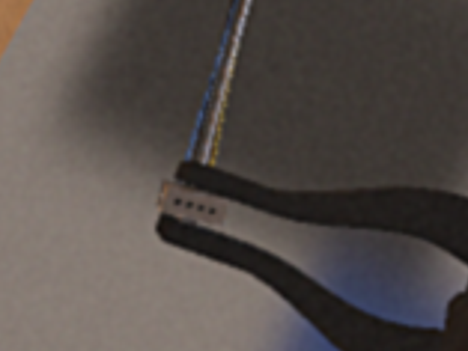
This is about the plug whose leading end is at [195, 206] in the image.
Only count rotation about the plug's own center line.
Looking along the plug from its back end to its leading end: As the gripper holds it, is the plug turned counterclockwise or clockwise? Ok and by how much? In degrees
6 degrees clockwise
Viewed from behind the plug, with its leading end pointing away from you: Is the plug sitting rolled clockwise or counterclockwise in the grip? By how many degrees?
6 degrees clockwise
